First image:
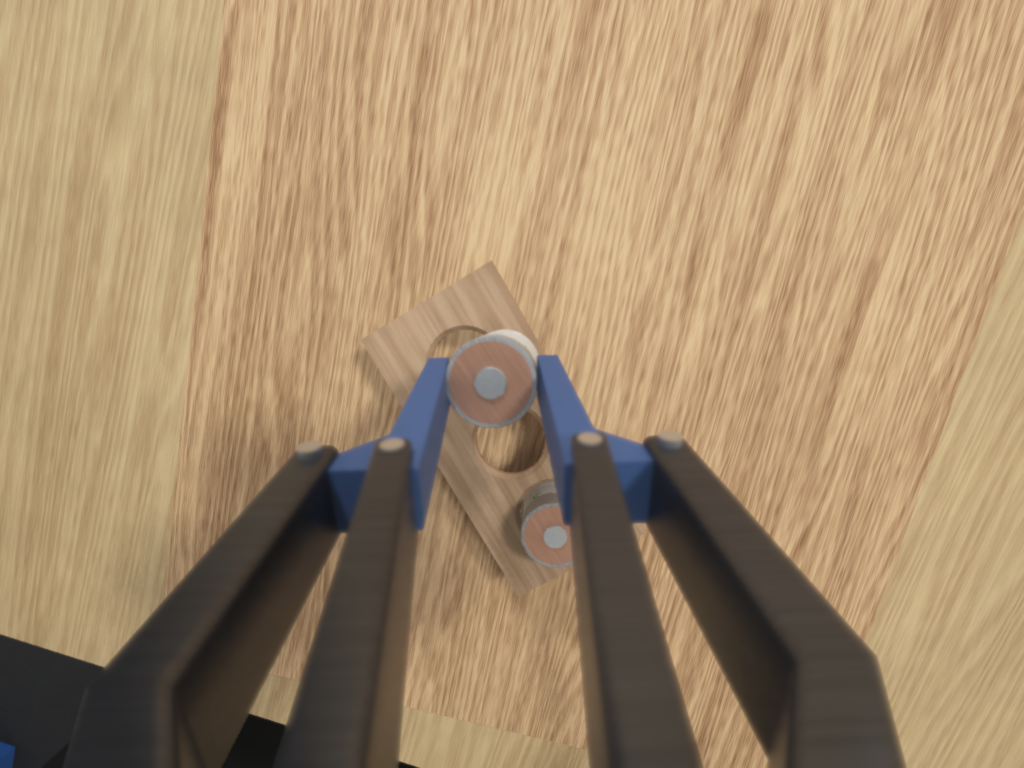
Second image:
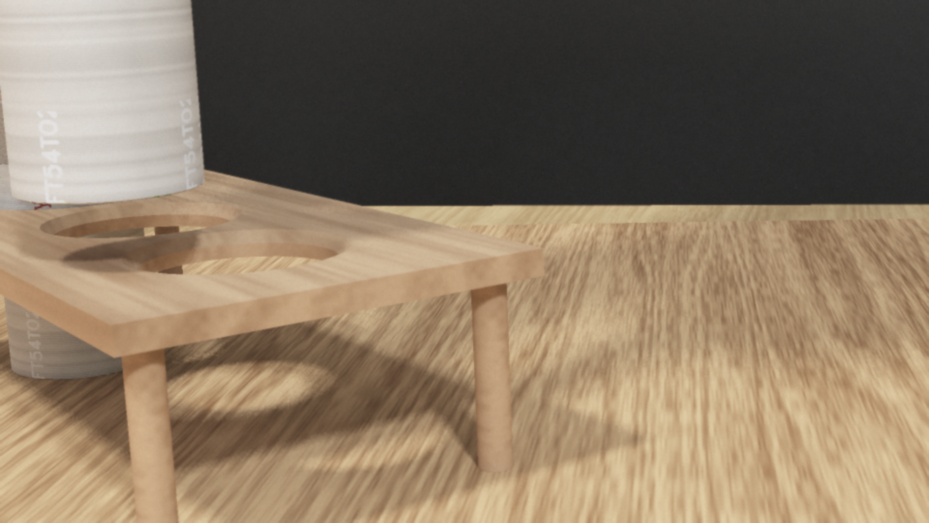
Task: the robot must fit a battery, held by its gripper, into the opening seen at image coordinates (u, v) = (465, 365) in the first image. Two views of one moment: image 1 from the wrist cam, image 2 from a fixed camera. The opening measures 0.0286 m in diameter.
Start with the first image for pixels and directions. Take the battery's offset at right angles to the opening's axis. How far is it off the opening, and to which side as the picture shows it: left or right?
16.7 mm to the right

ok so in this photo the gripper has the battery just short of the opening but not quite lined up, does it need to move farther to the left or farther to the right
farther to the left

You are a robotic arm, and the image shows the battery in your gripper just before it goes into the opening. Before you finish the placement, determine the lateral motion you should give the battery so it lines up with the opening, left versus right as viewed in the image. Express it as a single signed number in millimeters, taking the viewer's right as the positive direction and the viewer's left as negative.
-16.7 mm

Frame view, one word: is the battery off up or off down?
up

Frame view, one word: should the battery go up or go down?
down

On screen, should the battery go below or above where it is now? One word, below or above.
below
